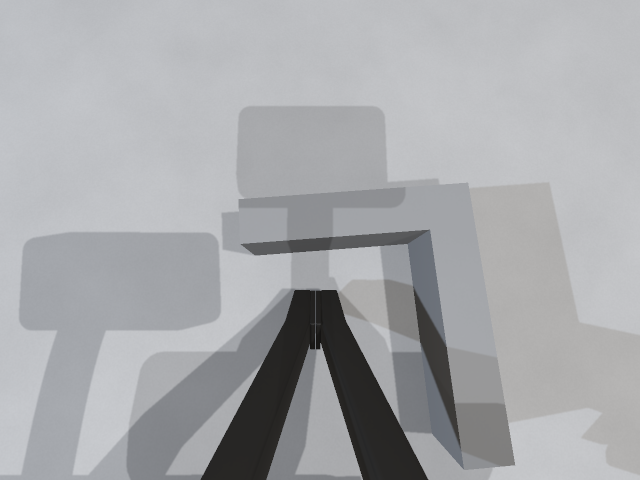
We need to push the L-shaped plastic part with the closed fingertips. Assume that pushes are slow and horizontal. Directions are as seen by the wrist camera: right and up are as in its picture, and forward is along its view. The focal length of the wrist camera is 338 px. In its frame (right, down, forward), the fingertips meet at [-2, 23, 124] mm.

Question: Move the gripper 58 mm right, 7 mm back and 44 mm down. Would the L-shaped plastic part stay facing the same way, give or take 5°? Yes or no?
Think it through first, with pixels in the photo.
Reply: The push goes from [315, 302] to [484, 432].
In the photo, it goes mostly right.
The center of mass is at [398, 275].
The push's line passes below the center of mass.
Pushing right, below the center of mass, turns it counterclockwise.
Answer: No

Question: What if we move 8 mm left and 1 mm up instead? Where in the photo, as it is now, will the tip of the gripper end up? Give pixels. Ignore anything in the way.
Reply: [293, 300]
